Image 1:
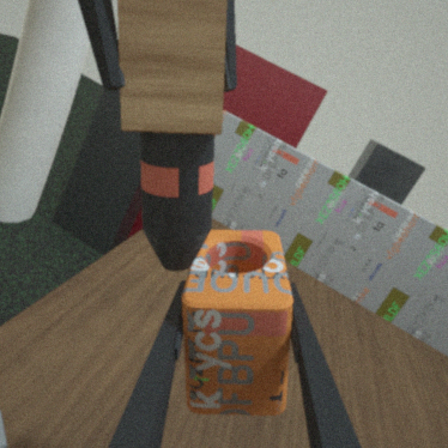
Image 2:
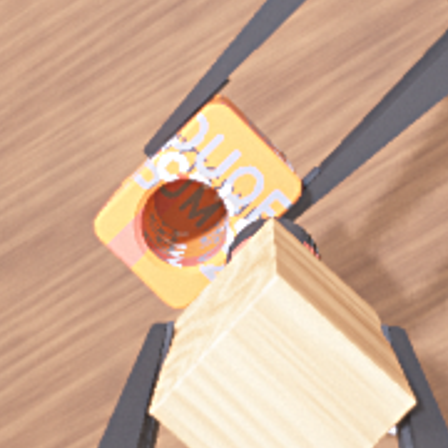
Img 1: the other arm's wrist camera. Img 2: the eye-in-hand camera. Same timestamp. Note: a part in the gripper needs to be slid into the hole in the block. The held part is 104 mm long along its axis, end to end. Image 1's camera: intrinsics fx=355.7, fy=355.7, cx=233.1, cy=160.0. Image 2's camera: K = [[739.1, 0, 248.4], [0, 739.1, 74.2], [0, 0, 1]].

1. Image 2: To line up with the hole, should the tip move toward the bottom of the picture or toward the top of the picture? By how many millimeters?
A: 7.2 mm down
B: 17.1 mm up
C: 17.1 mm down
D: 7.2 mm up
D
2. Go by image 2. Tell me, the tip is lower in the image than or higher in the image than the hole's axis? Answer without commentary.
Lower
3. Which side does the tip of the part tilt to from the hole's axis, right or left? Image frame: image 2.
Right
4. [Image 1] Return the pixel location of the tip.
(177, 262)
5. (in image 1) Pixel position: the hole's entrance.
(236, 252)
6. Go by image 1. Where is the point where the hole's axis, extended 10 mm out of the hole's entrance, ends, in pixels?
(236, 232)
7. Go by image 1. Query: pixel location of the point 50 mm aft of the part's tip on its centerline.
(178, 144)
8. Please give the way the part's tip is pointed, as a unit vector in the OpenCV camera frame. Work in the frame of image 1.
[-0.05, 0.97, 0.25]
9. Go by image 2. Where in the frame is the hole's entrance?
(185, 224)
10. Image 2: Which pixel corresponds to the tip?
(271, 248)
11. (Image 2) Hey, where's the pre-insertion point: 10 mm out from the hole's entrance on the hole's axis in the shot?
(183, 232)
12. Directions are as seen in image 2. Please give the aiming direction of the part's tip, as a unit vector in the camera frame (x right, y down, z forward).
[0.01, -0.03, 1.00]
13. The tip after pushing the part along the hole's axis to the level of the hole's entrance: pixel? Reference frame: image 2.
(271, 246)
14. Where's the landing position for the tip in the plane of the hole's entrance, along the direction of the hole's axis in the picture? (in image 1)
(177, 269)
